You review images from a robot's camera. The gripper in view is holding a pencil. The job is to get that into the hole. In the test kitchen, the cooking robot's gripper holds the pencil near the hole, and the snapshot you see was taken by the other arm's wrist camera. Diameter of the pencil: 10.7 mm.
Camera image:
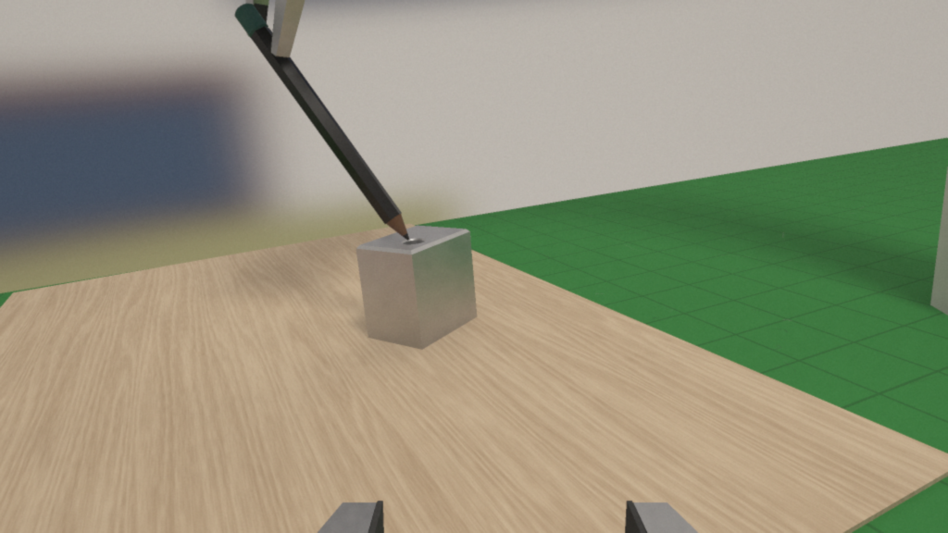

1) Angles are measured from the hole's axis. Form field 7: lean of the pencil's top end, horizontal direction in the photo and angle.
Left, 29°
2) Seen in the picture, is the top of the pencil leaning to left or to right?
left
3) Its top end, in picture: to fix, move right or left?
right
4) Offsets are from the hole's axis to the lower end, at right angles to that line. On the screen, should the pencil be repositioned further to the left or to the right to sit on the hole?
It should be repositioned further to the right.
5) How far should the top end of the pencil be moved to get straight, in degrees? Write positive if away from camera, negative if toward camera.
-14°
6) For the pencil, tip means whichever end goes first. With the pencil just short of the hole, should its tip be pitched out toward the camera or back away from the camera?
Back away from the camera
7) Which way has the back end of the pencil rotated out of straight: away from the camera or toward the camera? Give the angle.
Away from the camera, 14°
